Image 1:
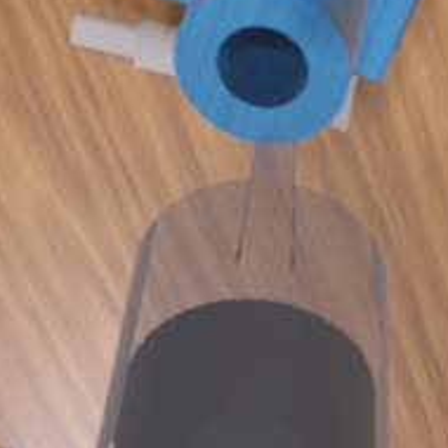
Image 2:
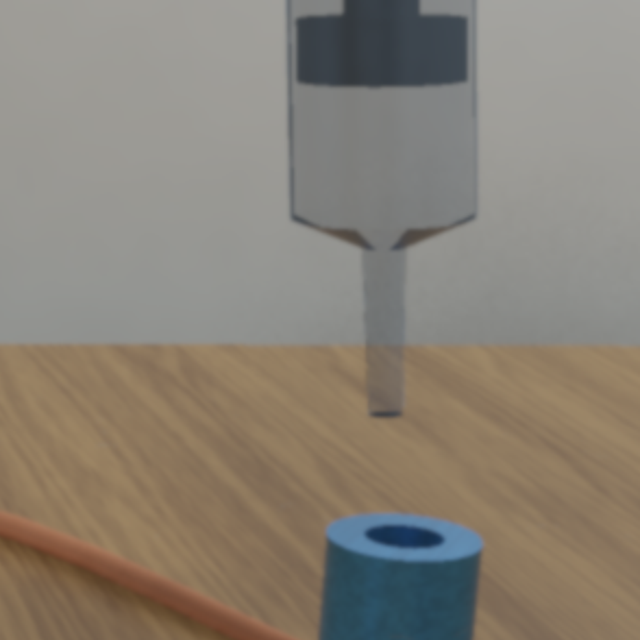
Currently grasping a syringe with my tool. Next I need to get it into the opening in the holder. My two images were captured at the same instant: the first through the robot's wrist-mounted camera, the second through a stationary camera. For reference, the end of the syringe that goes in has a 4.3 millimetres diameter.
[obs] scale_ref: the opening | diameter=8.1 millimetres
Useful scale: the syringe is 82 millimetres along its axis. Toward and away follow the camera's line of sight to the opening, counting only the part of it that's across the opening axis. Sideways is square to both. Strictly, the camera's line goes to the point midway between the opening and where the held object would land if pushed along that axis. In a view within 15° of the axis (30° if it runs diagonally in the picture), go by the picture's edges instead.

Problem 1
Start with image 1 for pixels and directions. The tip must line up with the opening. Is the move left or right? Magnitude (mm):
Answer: left, 3.0 mm
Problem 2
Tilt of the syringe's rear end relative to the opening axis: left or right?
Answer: right
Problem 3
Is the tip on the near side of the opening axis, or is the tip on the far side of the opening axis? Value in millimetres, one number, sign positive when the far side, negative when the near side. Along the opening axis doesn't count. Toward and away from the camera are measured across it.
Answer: +0.4
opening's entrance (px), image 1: (262, 67)
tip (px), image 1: (276, 146)
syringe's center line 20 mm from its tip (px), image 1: (262, 286)
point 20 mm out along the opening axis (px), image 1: (224, 178)
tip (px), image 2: (385, 414)
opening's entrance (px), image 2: (404, 536)
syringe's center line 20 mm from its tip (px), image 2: (383, 211)
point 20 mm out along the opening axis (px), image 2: (421, 339)
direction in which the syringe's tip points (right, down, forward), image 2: [0.00, 0.98, 0.20]
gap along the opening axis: 11.9 mm
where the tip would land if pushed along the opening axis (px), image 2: (375, 531)
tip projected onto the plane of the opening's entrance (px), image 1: (294, 83)
